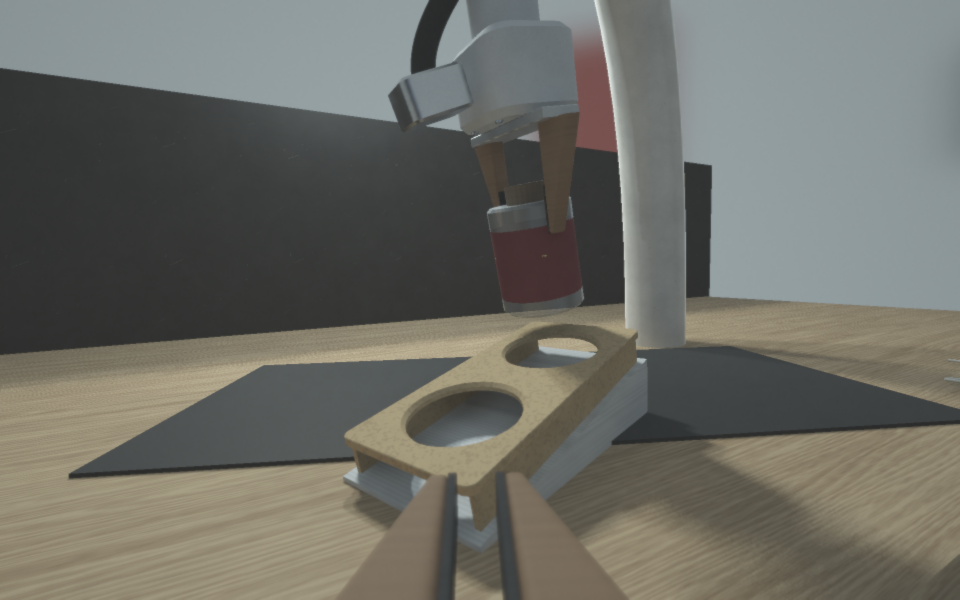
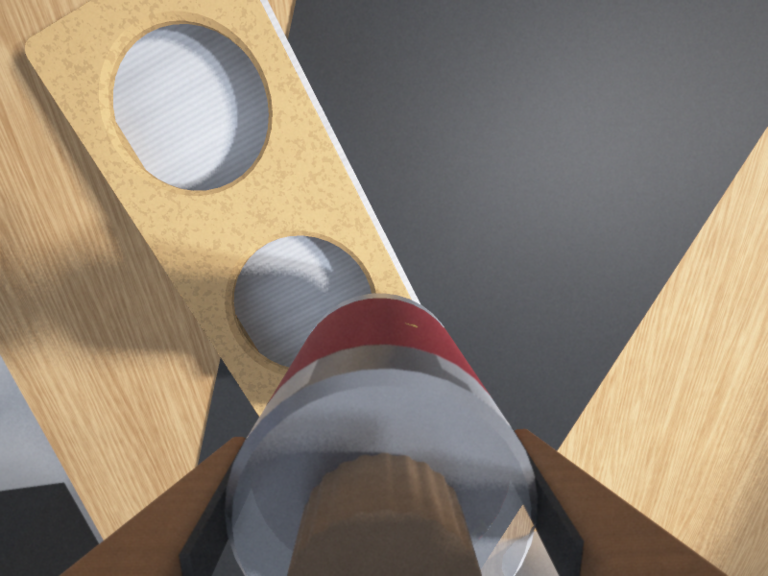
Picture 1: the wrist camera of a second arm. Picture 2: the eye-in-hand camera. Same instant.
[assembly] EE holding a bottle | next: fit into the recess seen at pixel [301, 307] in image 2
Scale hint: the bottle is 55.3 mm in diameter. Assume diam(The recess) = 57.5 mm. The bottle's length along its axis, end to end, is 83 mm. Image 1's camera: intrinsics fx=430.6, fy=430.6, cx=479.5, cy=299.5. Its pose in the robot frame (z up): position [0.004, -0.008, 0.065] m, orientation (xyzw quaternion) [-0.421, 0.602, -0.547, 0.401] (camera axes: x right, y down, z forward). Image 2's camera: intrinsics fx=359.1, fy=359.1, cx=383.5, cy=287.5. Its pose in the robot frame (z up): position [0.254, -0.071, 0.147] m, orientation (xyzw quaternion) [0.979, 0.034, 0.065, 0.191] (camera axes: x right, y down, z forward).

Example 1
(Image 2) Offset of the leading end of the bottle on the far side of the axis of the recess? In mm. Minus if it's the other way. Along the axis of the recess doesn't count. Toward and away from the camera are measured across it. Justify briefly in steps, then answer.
Image 2: leading end at x=379, y=366, recess at x=301, y=307
Image 1: leading end at x=543, y=305, recess at x=550, y=347
Let g be the gap along the axis, d the offset away from image 2's camera, and s the offset to the right in image 2
s ≈ 35.0 mm
In image 2 it looks 0.1 mm out along the axis: 0.32 g + 0.88 d - 0.34 s = 0.1
In image 1 it looks 29.5 mm out along the axis: 0.93 g + 0.08 d + 0.35 s = 29.5
Solving: g = 17.9 mm, d = 7.1 mm
Final answer: 7.1
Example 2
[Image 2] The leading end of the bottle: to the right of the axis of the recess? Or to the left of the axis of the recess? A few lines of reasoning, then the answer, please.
Leading end at x=379, y=366, recess at x=301, y=307
Gap along the axis ≈ 17.9 mm
Pushed straight in, it lands at x=378, y=348
Its miss has a component of 85.6 px to the right
Scale that way ≈ 2.45 px/mm
Offset = 85.6 / 2.45 = 34.9 mm
Final answer: right
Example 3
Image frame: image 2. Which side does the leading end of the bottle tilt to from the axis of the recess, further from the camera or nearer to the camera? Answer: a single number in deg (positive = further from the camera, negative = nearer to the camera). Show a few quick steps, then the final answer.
Leading end at x=379, y=366
50 mm back along its center line: x=381, y=449
If it were straight, that would be at x=381, y=456
The difference has a component of 6.3 px nearer to the camera
At about 3.9 px/mm, that's 6.3 / 3.9 = 1.6 mm
Its tail end leans asin(1.6 / 50) = 2° that way, so its leading end points further from the camera
Final answer: 2
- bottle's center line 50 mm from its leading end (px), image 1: x=532, y=234
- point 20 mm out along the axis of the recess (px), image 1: x=546, y=317
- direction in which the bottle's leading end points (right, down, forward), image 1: [0.18, 0.95, 0.25]
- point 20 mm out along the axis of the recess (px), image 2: x=290, y=322
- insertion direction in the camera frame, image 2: [-0.02, -0.20, 0.98]
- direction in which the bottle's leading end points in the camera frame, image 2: [-0.02, -0.17, 0.99]
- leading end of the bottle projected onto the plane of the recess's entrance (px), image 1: x=546, y=329
